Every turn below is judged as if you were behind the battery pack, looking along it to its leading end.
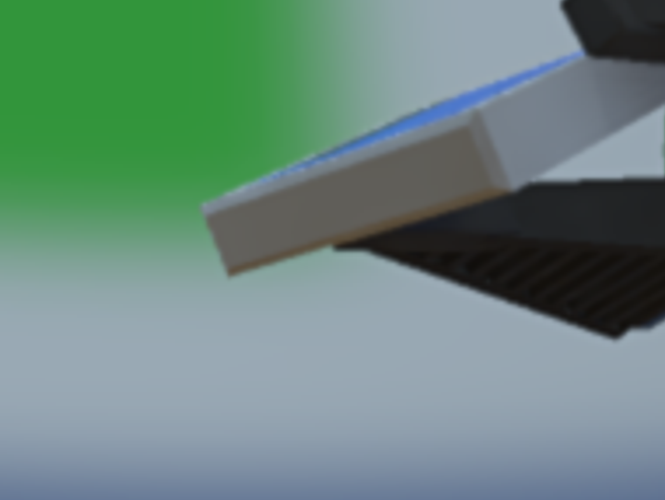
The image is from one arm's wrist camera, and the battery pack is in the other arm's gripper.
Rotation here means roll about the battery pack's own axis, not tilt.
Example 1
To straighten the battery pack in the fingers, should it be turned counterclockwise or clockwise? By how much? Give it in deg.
Clockwise, 16°
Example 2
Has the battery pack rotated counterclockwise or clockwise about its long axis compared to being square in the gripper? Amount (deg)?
Counterclockwise, 16°
